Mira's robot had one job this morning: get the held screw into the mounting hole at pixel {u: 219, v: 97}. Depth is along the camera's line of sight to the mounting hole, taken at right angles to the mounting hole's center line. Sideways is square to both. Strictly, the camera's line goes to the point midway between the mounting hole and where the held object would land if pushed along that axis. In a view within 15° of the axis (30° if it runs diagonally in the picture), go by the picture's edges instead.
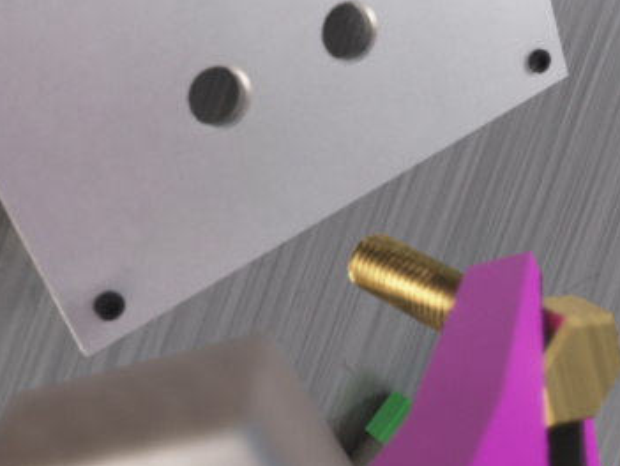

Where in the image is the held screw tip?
(371, 260)

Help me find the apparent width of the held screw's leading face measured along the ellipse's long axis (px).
58 px

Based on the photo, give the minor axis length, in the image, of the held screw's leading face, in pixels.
45 px

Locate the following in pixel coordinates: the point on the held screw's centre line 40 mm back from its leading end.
(578, 369)

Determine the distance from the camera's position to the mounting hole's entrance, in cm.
17.0 cm

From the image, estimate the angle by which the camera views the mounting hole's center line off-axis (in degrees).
27°

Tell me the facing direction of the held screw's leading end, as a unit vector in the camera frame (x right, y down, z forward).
[-0.66, -0.25, 0.71]

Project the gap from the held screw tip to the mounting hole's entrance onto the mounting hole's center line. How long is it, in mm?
26.4 mm

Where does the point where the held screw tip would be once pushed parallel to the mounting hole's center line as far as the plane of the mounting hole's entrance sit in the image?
(278, 208)

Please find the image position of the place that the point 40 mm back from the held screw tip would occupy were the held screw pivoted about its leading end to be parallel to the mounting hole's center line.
(569, 371)

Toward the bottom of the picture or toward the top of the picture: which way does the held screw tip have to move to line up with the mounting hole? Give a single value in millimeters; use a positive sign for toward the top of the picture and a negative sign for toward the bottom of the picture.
10.4

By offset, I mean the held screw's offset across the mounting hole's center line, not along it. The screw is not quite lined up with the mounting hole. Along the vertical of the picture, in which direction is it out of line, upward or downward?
Downward

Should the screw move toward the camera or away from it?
toward

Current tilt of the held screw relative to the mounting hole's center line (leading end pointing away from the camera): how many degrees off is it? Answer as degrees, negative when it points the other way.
-2

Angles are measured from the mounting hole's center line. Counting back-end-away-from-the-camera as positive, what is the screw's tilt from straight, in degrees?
2 degrees
